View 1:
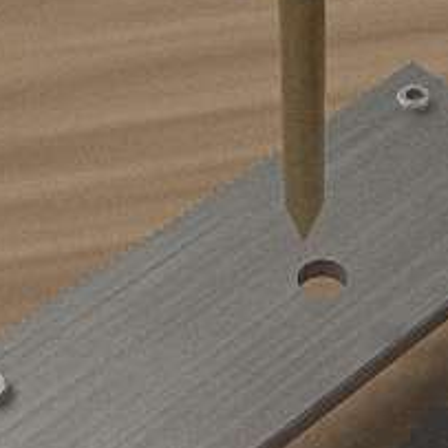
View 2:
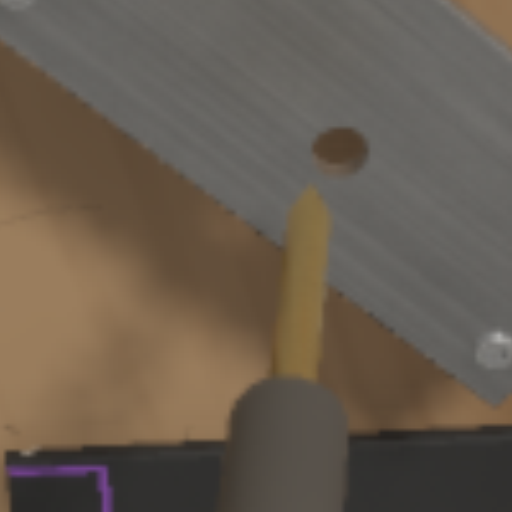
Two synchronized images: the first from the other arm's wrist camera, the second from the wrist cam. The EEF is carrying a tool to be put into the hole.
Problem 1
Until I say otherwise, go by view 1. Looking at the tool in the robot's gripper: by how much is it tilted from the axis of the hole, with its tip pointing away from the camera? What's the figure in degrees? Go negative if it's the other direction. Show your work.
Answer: If it were straight, the tool would be seen about 43° from end-on
It's seen about 37° from end-on
Its back end leans 43 - 37 = 6° toward the camera, so its tip points away from the camera
Answer: 6
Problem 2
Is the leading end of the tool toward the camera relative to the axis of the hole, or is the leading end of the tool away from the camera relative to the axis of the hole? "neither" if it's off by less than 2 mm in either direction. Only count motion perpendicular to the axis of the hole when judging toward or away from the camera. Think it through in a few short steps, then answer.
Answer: View 1: tip at [304, 237], hole at [322, 278]
View 2: tip at [311, 187], hole at [339, 152]
Let g be the gap along the axis, d the offset away from view 1's camera, and s the offset to the right in view 1
s ≈ -2.0 mm
In view 1 it looks 4.1 mm out along the axis: 0.67 g + 0.75 d + 0.01 s = 4.1
In view 2 it looks -3.0 mm across the axis (right is positive): 1.0 d - 0.09 s = -3.0
Solving: g = 9.7 mm, d = -3.2 mm
Answer: toward
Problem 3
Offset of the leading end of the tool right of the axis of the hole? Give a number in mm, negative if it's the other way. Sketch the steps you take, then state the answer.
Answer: Tip at [304, 237], hole at [322, 278]
Gap along the axis ≈ 9.7 mm
Pushed straight in, it lands at [304, 300]
Its miss has a component of 18.5 px left
Scale that way ≈ 9.41 px/mm
Offset = 18.5 / 9.41 = 2.0 mm
Answer: -2.0
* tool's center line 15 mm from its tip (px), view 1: [303, 139]
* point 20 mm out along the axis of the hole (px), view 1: [325, 140]
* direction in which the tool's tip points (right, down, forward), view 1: [-0.03, 0.50, 0.87]
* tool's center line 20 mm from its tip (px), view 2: [300, 300]
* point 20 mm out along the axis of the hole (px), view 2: [355, 259]
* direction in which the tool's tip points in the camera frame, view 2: [0.12, -0.58, 0.81]
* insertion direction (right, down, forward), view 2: [0.01, -0.58, 0.82]
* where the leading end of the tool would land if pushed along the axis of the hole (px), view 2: [305, 137]
